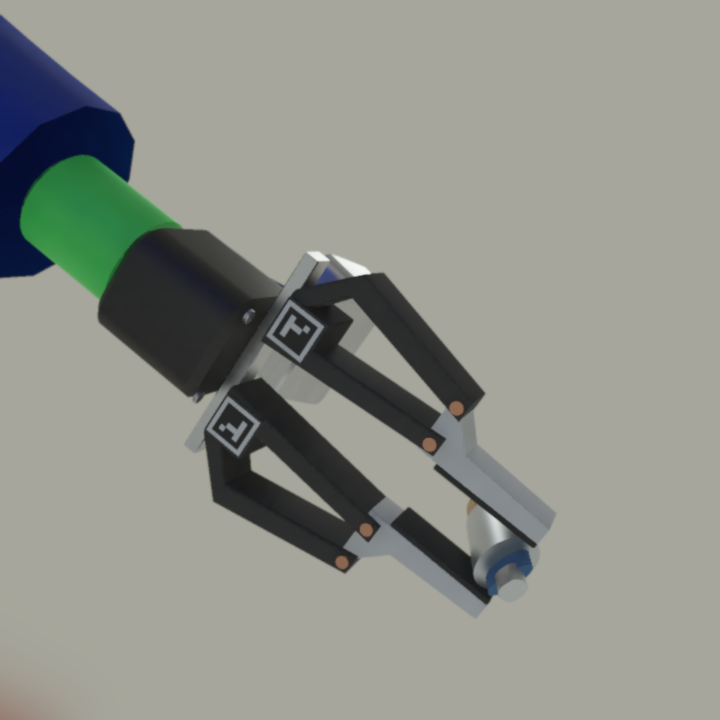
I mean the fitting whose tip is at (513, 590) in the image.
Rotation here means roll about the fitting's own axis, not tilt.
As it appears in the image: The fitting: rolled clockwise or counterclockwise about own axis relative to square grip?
Clockwise

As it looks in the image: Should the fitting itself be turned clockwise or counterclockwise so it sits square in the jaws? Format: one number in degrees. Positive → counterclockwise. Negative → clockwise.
18

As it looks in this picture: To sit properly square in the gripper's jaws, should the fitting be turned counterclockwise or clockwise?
Counterclockwise
